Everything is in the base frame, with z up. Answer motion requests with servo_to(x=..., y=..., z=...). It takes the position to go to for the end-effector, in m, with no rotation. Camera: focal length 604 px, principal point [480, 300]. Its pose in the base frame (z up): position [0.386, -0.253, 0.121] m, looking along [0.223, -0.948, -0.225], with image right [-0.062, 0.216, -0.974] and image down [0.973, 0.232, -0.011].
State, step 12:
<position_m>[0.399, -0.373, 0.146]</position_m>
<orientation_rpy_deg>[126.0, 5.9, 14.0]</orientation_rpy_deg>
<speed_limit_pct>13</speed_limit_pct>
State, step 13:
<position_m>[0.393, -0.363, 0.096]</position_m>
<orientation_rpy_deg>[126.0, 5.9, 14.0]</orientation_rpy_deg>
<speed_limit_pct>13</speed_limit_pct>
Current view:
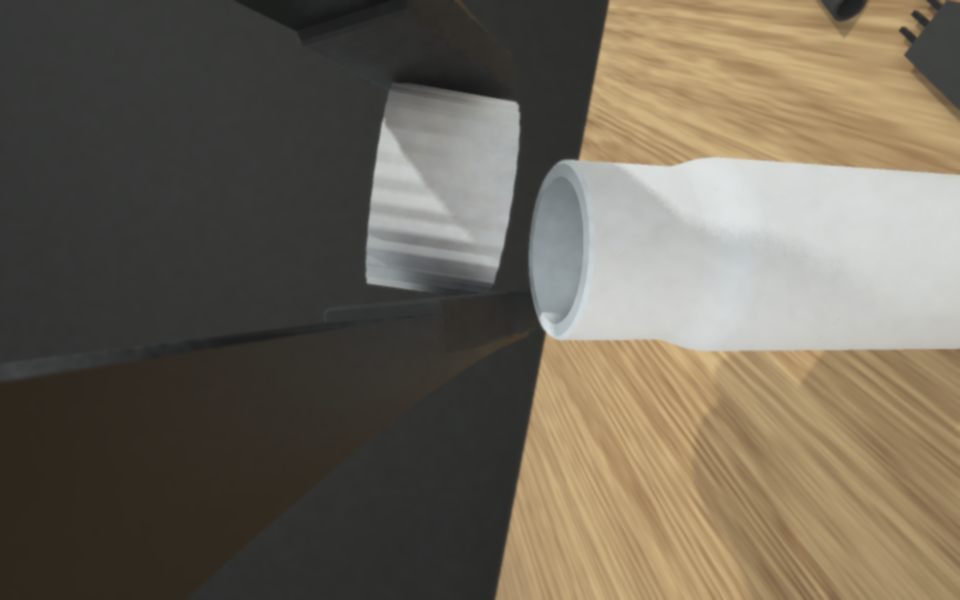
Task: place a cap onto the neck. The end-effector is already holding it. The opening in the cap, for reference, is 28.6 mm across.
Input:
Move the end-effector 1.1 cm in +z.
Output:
servo_to(x=0.393, y=-0.363, z=0.107)
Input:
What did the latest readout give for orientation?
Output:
[126.0, 5.9, 14.0]
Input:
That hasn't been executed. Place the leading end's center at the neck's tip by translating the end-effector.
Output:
servo_to(x=0.399, y=-0.350, z=0.090)
